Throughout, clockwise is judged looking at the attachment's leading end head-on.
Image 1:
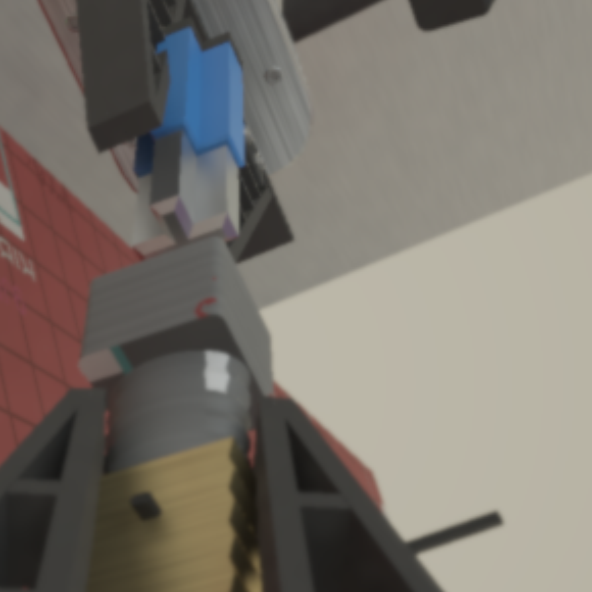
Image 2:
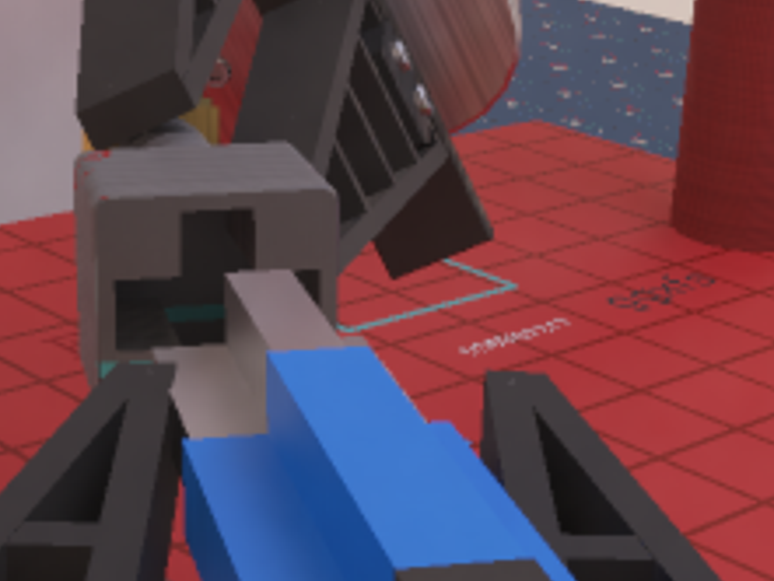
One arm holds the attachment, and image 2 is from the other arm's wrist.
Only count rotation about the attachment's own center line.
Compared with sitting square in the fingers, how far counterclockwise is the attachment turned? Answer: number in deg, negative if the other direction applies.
-26
